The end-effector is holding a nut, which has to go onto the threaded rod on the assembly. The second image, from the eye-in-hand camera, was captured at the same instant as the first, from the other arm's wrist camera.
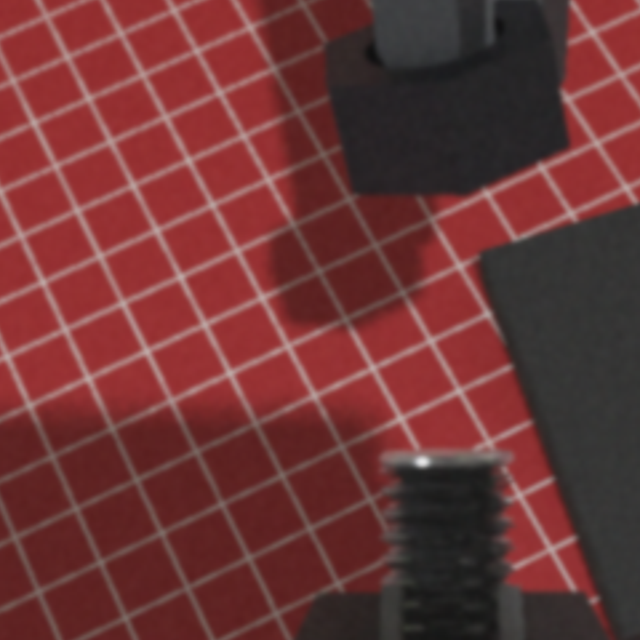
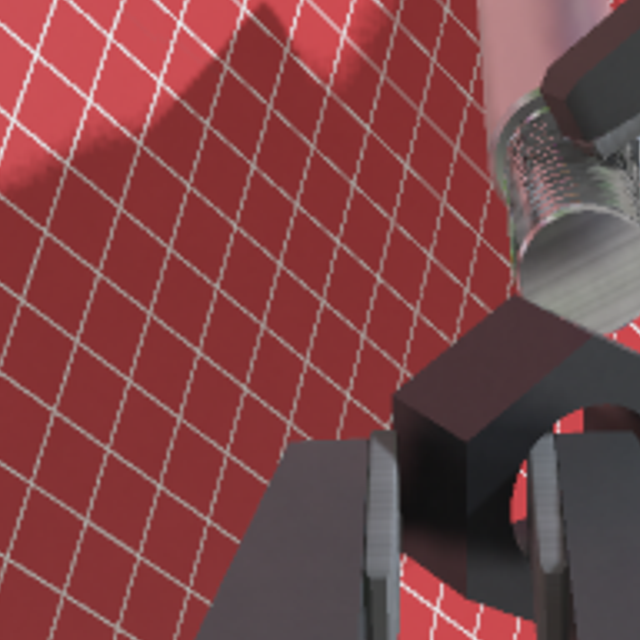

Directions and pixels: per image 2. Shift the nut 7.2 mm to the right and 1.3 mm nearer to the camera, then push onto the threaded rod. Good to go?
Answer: No. Swing the nut's back end 30° to the left, pivoting on its leading end. Then make that move, and push it straight on.
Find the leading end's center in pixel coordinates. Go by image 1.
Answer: [457, 149]
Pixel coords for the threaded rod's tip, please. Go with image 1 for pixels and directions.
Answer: [446, 452]
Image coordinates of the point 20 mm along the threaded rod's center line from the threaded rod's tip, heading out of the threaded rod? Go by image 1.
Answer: [443, 217]
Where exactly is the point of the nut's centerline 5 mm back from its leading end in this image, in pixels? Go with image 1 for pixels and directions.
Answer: [446, 96]
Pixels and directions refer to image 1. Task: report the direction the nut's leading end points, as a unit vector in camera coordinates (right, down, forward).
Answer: [0.20, 0.83, 0.52]
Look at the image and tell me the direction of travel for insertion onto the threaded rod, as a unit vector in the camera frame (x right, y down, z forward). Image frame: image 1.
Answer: [0.01, 1.00, 0.06]
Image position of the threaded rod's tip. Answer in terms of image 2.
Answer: [587, 274]
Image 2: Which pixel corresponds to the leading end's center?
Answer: [510, 442]
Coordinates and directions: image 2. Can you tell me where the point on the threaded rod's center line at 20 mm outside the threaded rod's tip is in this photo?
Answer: [603, 375]
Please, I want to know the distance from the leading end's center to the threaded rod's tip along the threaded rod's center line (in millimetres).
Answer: 26.4 mm
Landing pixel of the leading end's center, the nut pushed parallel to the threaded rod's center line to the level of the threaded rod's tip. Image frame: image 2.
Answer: [499, 300]
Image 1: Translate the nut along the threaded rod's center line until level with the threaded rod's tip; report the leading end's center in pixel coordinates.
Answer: [461, 448]
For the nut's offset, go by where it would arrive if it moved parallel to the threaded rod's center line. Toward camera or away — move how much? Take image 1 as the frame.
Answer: 7.2 mm toward the camera.
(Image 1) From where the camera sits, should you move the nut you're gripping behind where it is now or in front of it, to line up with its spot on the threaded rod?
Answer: In front
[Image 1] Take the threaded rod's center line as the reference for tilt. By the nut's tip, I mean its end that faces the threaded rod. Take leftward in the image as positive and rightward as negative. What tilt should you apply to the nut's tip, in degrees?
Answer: 11°
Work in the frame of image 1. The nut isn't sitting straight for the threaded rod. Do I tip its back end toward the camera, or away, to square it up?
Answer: Away
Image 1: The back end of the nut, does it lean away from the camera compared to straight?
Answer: No
